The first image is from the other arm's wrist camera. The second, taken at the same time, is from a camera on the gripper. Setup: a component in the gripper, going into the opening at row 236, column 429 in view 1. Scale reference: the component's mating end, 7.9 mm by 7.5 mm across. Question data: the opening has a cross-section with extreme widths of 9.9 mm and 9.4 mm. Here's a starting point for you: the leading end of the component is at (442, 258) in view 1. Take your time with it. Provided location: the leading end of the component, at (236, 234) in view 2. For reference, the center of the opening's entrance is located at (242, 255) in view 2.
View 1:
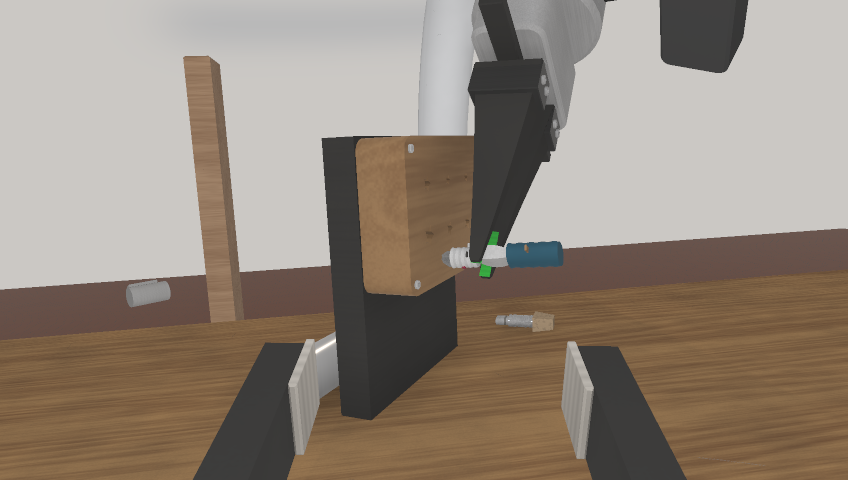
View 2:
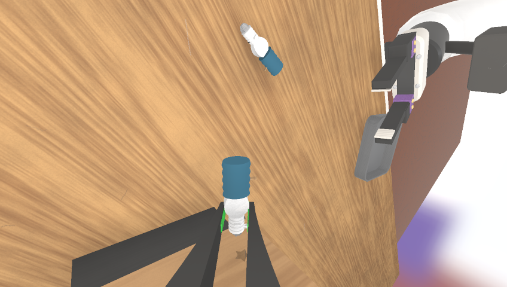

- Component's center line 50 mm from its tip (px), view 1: (550, 254)
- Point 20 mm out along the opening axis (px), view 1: (469, 236)
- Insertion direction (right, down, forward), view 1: [-0.91, -0.02, 0.41]
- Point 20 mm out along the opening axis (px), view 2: (242, 228)
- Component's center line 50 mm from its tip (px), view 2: (236, 167)
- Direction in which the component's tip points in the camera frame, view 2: [-0.03, 0.92, 0.40]
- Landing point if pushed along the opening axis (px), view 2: (236, 243)
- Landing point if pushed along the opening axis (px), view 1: (428, 257)
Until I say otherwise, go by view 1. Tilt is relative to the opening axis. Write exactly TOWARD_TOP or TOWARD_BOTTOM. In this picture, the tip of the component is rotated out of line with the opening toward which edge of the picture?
TOWARD_BOTTOM
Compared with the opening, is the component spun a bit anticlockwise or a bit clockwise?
clockwise
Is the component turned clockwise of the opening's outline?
Yes.
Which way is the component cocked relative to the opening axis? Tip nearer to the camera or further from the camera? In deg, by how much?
Nearer, 1.8°
